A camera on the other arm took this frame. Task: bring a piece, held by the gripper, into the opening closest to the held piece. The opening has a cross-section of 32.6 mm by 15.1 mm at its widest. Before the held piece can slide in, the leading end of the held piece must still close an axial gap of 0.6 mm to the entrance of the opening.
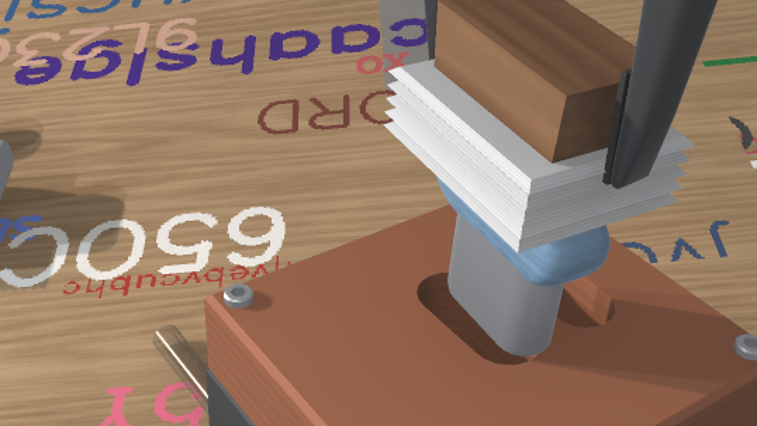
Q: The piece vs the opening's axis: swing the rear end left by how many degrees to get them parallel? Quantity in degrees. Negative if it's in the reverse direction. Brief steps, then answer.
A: Leading end at (497, 313)
50 mm back along its center line: (535, 109)
If it were straight, that would be at (526, 107)
The difference has a component of 8.6 px right
At about 5.47 px/mm, that's 8.6 / 5.47 = 1.6 mm
Its rear end leans asin(1.6 / 50) = 2° that way, so its leading end points left
Answer: 2
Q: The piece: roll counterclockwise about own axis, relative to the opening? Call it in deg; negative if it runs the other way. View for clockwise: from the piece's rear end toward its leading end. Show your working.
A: Across its leading end, its midline runs from (475, 320) to (518, 305)
Matched to the opening, that would run from (476, 322) to (517, 304)
So it's rolled about 5° clockwise
Answer: -5
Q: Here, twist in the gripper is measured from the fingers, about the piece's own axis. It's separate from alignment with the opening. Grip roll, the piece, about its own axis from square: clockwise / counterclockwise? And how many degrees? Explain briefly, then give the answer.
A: Across its leading end, its midline runs from (475, 320) to (518, 305)
Square in the fingers, that would run from (476, 322) to (517, 304)
So it's rolled about 5° clockwise
Answer: Clockwise, 5°
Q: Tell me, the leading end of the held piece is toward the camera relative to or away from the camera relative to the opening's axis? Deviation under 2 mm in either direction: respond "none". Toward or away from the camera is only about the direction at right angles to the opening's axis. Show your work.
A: Leading end at (497, 313), opening at (477, 316)
Gap along the axis ≈ 0.6 mm
Pushed straight in, it lands at (496, 315)
Its miss has a component of 3.7 px away from the camera
Scale that way ≈ 3.03 px/mm
Offset = 3.7 / 3.03 = 1.2 mm
Answer: none
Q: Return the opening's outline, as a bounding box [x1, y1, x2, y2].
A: [417, 272, 541, 365]
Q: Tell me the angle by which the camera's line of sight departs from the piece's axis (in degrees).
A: 50°
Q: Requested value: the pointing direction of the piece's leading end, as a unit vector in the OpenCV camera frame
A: [-0.06, 0.80, 0.59]
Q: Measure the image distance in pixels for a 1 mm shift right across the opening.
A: 4.8
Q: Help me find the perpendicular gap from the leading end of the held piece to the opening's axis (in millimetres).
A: 4.2 mm
